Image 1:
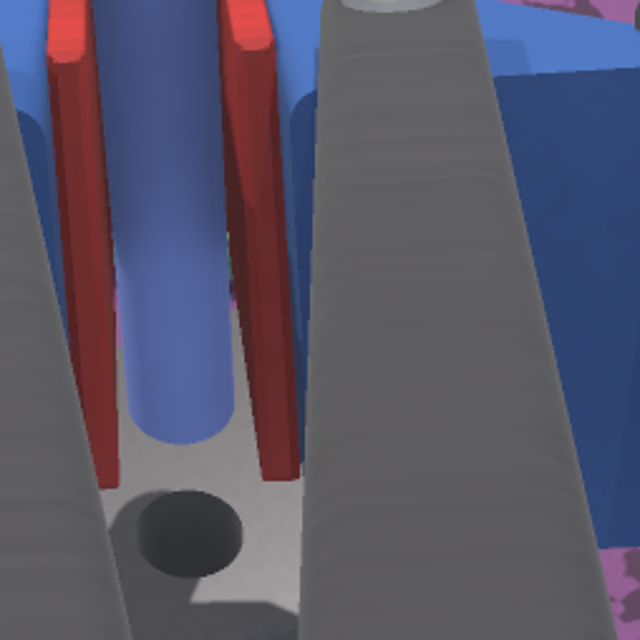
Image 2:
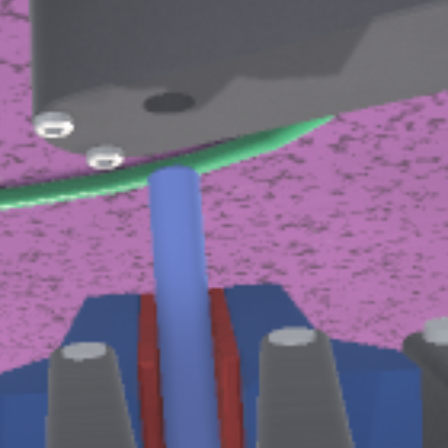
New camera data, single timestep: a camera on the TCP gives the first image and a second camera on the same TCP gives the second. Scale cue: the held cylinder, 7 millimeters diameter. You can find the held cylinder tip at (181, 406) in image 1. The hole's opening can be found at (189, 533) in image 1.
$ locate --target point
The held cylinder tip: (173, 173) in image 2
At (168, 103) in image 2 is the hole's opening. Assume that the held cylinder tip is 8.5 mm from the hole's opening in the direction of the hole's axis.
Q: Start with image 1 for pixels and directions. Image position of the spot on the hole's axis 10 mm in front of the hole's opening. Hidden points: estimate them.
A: (185, 437)

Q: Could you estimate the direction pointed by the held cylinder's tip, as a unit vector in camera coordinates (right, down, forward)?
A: [0.13, 0.74, 0.66]

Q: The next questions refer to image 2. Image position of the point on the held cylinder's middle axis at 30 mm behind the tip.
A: (188, 390)

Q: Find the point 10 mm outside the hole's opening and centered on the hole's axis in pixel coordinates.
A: (172, 174)

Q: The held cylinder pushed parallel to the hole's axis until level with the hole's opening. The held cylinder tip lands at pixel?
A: (170, 114)

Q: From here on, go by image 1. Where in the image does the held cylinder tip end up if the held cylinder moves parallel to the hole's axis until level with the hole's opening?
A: (184, 488)

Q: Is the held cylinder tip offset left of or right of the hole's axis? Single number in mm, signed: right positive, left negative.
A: 0

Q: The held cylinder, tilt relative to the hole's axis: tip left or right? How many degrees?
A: right, 1°

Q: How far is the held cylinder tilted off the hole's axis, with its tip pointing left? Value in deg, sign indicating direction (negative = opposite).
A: -1

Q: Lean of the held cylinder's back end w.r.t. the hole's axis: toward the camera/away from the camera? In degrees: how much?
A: toward, 1°

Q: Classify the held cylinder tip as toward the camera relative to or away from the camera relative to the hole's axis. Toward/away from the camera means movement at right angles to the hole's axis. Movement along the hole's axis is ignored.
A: away

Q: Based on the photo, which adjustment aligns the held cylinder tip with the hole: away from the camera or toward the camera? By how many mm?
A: toward, 4 mm
